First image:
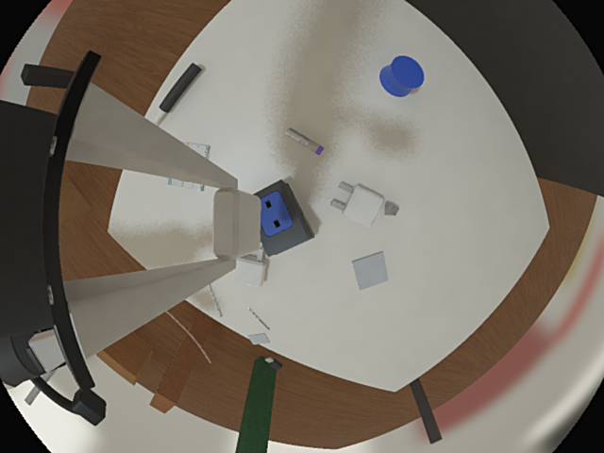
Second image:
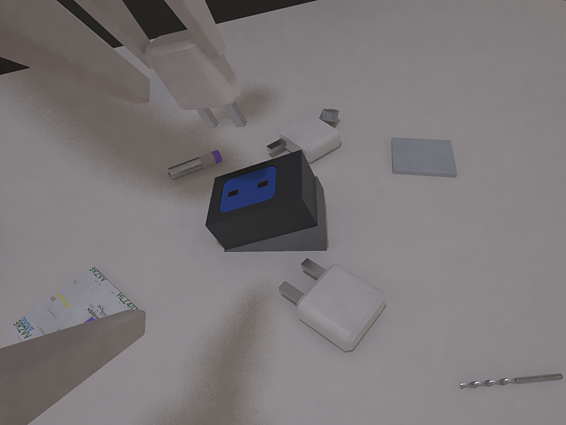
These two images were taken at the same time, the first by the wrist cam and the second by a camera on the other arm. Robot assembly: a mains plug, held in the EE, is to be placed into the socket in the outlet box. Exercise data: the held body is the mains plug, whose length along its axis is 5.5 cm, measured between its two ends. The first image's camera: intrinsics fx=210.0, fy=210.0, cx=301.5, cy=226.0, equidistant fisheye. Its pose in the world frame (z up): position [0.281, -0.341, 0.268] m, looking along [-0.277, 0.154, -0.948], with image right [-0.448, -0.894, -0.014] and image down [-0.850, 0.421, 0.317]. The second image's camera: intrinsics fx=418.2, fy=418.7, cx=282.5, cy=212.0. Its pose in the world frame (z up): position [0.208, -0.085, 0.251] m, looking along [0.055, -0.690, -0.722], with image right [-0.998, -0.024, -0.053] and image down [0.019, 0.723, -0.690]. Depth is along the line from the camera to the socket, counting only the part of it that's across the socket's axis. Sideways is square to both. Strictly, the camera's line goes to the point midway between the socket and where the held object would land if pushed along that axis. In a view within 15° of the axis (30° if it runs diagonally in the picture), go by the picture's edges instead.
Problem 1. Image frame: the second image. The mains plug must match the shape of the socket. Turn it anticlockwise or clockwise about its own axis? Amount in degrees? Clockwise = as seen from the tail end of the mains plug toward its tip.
26° anticlockwise

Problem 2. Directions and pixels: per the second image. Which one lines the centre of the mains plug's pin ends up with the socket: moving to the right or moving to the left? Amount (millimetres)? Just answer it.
10.5 mm left

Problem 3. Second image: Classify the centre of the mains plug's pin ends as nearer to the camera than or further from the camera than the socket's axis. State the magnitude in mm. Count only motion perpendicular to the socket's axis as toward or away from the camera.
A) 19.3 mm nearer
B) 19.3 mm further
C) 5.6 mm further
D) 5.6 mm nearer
D

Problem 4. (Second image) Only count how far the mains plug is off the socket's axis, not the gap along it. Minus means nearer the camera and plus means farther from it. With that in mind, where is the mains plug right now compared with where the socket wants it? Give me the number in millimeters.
-5.6 mm
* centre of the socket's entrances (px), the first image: [272, 213]
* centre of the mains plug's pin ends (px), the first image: [259, 224]
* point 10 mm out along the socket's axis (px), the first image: [269, 213]
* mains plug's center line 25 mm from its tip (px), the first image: [245, 223]
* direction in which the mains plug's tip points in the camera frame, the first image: [0.17, 0.00, 0.99]
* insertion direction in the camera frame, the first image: [0.17, 0.00, 0.99]
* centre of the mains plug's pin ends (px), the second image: [227, 125]
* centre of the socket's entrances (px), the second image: [247, 188]
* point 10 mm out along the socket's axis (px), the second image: [240, 177]
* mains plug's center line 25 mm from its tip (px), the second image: [205, 89]
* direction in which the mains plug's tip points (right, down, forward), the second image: [0.40, 0.64, 0.66]
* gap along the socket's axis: 48.9 mm
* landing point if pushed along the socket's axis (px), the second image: [263, 184]
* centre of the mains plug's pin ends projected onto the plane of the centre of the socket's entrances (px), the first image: [276, 224]
